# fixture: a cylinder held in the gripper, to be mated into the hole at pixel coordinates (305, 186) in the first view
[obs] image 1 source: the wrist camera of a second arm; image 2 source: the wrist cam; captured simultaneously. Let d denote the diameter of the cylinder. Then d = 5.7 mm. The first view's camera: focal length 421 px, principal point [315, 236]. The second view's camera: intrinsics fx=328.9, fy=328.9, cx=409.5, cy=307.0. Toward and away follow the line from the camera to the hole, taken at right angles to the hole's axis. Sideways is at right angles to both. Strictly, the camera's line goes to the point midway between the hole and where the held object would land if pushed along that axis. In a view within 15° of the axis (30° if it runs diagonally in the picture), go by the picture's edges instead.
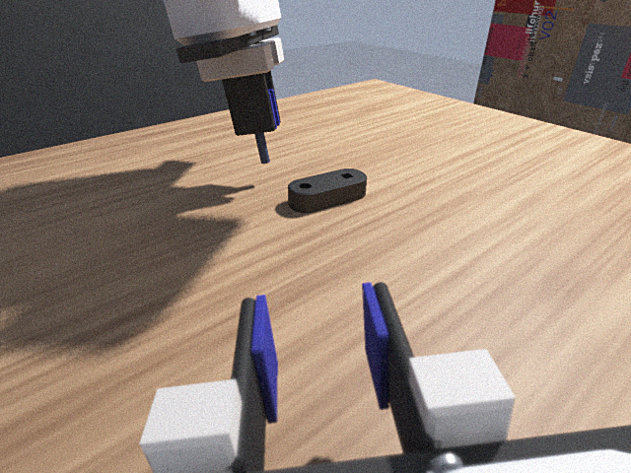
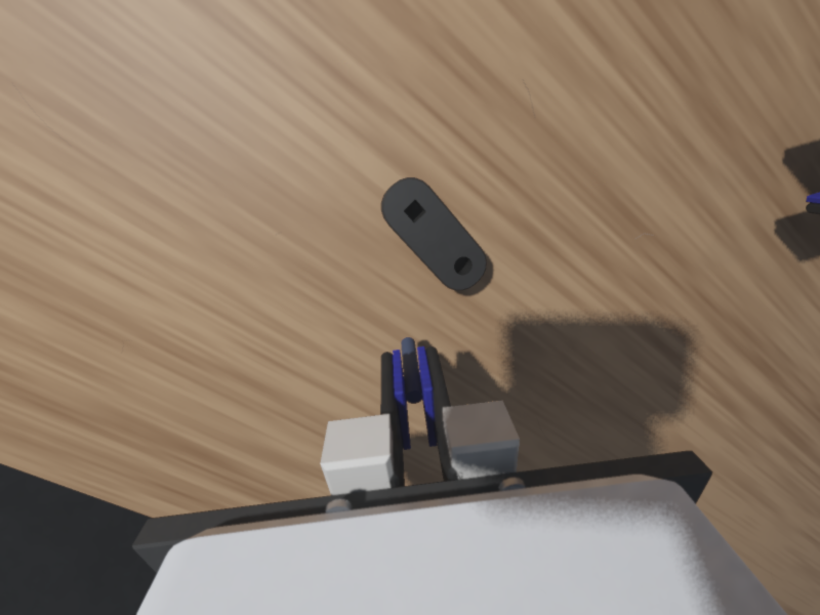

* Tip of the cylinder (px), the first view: [265, 162]
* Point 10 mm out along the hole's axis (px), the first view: [305, 169]
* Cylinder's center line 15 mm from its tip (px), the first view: [260, 138]
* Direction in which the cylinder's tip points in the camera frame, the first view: [0.15, 0.87, 0.47]
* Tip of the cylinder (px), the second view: [408, 343]
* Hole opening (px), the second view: [463, 265]
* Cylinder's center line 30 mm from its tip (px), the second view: [414, 396]
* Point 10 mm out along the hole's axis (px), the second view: [470, 271]
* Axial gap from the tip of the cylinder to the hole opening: 2 mm
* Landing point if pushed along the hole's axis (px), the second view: [407, 341]
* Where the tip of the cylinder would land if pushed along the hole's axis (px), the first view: [265, 165]
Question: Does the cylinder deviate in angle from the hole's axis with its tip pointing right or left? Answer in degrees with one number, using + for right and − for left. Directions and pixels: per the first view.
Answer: 9
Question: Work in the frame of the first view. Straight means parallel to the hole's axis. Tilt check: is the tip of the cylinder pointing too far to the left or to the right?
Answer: right
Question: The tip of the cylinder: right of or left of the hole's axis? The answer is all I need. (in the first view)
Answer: Left
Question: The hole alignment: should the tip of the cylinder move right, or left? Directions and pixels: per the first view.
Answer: Right
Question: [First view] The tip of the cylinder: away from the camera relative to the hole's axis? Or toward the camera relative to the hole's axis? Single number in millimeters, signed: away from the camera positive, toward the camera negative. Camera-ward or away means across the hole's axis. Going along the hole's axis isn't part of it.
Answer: 30
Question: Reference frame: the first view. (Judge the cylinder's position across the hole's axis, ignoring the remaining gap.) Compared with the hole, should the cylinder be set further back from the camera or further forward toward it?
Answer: Further forward
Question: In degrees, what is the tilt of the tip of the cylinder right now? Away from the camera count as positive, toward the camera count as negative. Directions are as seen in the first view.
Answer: -5°
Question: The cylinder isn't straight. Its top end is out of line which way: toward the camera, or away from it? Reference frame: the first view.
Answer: away
